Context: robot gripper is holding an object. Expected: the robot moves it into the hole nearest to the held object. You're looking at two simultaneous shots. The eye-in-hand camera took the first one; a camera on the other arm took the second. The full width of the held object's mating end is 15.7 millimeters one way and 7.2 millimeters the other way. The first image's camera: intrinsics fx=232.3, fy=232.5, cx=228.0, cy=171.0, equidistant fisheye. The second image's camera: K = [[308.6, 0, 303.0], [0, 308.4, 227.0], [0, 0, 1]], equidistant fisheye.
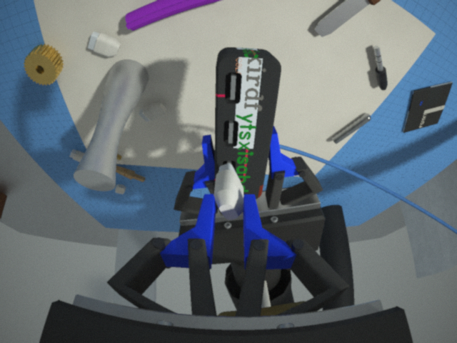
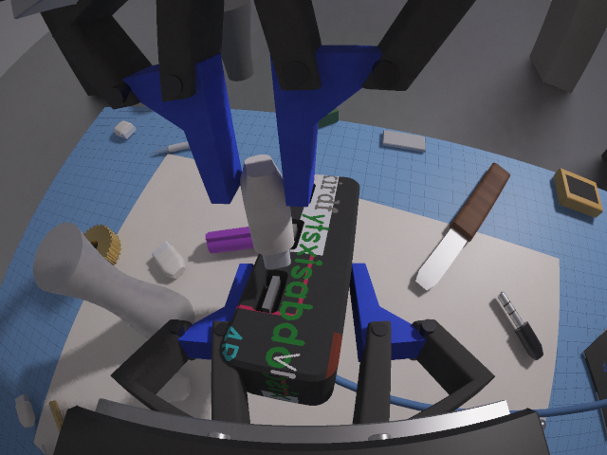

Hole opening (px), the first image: (228, 171)
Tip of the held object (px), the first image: (230, 174)
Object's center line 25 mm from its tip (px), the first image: (229, 208)
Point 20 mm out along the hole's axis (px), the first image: (229, 194)
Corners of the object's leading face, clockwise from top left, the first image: (218, 166), (230, 162), (241, 183), (229, 186)
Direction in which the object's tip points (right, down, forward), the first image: [0.03, -0.62, 0.78]
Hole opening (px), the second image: (270, 290)
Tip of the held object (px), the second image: (273, 249)
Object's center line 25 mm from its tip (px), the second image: (260, 173)
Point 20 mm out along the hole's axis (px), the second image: (263, 241)
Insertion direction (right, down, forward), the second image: [0.02, 0.76, 0.65]
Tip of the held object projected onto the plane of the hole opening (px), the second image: (277, 274)
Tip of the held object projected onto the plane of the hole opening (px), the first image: (229, 163)
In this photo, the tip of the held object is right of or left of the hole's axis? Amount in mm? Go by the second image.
Right, 2.6 mm
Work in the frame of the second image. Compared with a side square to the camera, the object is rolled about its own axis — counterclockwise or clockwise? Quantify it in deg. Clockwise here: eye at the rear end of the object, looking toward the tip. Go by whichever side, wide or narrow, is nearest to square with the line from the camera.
Counterclockwise, 3°
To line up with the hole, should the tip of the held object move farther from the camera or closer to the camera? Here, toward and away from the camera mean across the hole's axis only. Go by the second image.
Closer
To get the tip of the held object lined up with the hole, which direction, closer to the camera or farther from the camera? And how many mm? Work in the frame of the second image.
Closer, 5.9 mm
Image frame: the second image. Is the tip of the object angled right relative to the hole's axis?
Yes
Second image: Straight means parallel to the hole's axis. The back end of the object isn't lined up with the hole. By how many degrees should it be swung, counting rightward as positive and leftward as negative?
+2°
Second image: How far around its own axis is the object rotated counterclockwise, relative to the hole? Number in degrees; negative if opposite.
+26
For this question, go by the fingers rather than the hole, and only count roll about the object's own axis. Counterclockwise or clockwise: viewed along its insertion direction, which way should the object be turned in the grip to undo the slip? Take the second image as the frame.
It should be turned clockwise in the grip.
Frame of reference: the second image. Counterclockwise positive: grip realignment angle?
-23°
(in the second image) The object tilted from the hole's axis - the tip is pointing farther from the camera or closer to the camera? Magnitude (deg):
Closer, 1°
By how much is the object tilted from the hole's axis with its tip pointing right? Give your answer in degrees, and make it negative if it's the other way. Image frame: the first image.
+3
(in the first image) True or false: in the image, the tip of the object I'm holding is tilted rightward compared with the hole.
True
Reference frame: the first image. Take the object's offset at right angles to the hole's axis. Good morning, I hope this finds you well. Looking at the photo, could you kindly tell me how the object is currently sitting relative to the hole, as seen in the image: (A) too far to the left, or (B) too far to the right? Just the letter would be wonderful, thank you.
B
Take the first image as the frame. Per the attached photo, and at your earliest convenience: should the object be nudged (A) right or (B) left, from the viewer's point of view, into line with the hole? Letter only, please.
B
